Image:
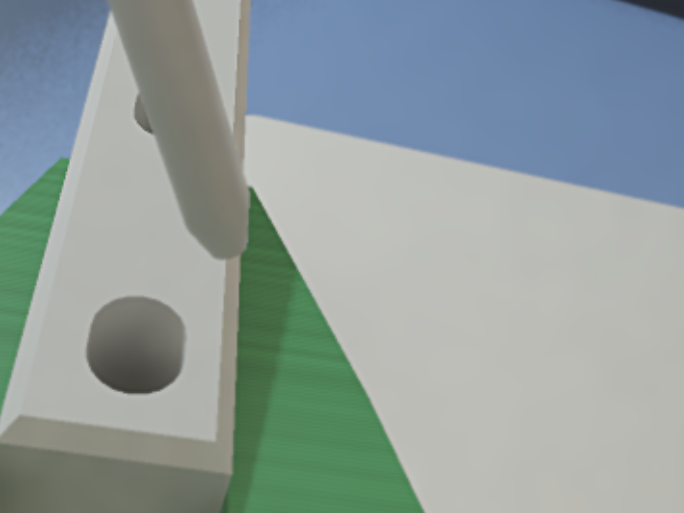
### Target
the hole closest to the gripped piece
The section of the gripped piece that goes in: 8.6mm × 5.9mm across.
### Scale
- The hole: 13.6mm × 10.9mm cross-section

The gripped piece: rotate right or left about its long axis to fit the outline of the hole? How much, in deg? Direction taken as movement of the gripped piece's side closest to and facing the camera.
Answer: 0°
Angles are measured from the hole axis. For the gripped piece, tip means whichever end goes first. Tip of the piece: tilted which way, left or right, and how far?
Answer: 25° to the right
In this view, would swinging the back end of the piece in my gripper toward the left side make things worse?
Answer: Yes
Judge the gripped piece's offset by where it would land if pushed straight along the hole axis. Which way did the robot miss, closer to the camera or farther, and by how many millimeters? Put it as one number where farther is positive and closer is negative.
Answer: -3.3 mm
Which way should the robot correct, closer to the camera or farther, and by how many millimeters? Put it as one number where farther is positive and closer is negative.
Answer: +3.3 mm
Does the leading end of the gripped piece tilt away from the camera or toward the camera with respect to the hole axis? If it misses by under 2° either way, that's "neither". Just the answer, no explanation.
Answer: Toward
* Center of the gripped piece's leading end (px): [228, 242]
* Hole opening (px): [137, 342]
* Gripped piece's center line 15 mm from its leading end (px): [184, 103]
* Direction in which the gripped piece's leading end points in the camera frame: [0.26, 0.83, 0.49]
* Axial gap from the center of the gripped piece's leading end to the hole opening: 21.3 mm
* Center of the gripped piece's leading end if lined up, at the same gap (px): [159, 204]
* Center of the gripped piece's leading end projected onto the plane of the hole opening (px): [196, 379]
